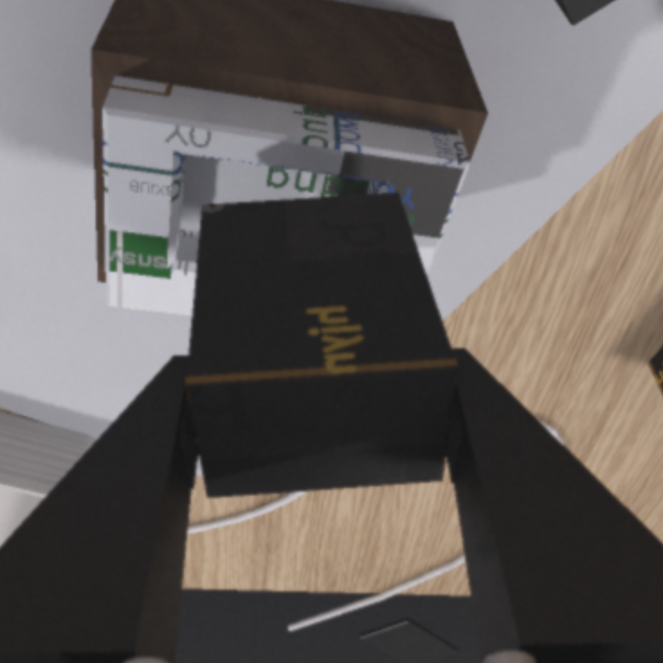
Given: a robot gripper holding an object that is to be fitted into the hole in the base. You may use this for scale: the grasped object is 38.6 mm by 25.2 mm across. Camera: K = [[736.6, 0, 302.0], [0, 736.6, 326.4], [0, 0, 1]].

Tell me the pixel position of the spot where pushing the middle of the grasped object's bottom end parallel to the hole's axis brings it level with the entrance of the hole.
(302, 218)
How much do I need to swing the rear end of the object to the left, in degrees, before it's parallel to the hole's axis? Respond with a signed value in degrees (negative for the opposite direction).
3
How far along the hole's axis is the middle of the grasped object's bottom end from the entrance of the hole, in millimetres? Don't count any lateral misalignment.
11.6 mm
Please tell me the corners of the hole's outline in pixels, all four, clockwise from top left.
(181, 157), (380, 186), (351, 287), (174, 264)
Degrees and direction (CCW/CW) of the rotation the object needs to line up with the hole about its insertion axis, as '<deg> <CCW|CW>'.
12 CW
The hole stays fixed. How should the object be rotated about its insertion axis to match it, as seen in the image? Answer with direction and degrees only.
clockwise 12 degrees
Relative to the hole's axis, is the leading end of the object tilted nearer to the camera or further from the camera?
further
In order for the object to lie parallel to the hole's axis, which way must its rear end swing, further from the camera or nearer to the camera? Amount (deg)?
5° further
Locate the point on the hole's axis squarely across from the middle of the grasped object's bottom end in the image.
(271, 260)
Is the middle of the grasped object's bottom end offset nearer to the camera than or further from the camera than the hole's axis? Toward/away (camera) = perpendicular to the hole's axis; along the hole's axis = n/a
nearer
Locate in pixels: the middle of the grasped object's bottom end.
(302, 251)
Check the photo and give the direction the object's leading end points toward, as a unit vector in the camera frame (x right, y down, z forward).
[-0.06, -0.62, 0.78]
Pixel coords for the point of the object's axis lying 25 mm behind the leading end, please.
(311, 326)
